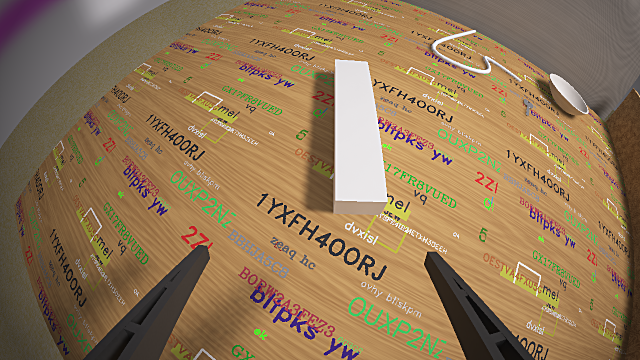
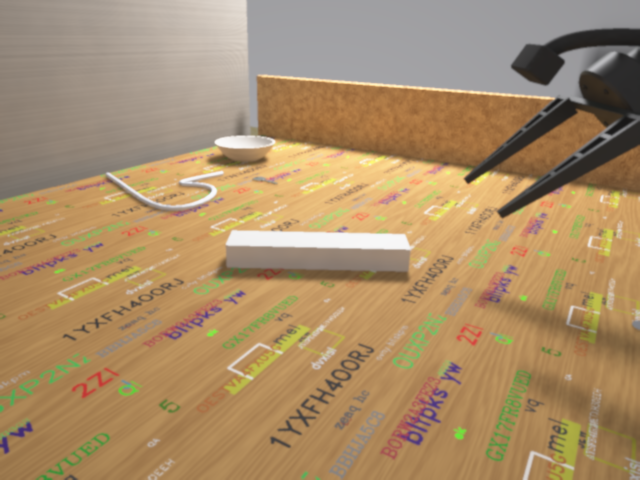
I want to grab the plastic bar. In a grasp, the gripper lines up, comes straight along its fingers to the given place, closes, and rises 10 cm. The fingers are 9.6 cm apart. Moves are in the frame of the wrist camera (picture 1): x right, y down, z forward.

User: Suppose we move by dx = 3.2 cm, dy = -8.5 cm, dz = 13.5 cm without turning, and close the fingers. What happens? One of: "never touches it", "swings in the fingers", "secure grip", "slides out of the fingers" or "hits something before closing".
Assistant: secure grip

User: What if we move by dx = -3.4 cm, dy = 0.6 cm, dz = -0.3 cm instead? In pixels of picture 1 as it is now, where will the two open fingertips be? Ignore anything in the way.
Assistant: (147, 258) and (349, 278)

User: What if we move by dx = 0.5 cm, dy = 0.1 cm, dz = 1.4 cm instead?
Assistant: (229, 246) and (423, 250)

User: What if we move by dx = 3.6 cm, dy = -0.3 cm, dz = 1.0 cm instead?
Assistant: (290, 244) and (478, 240)

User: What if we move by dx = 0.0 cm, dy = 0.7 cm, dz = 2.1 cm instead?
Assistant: (226, 254) and (408, 259)

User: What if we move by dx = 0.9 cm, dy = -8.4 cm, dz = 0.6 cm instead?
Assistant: (235, 70) and (434, 79)

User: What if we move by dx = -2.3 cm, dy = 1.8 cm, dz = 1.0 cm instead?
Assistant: (181, 276) and (369, 289)
